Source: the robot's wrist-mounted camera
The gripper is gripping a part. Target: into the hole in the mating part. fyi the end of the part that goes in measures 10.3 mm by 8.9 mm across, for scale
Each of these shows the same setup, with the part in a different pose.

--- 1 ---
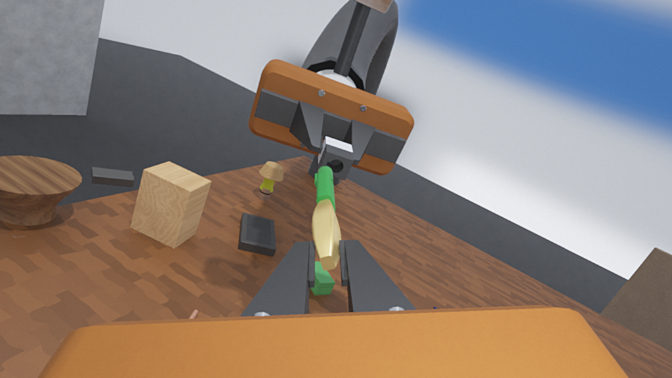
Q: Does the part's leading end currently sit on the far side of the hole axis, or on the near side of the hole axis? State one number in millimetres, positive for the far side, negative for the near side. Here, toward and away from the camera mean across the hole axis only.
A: -1
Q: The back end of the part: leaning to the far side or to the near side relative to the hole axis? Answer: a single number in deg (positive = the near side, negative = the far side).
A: 3
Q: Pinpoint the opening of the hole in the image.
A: [336, 166]

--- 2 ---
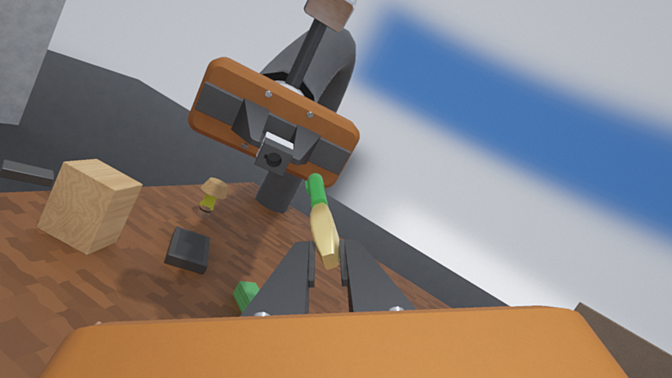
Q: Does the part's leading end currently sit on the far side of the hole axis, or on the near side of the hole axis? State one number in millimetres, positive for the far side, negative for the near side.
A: 12
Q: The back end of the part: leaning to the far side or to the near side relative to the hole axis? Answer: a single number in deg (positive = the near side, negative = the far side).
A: 0
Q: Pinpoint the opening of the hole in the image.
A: [273, 160]
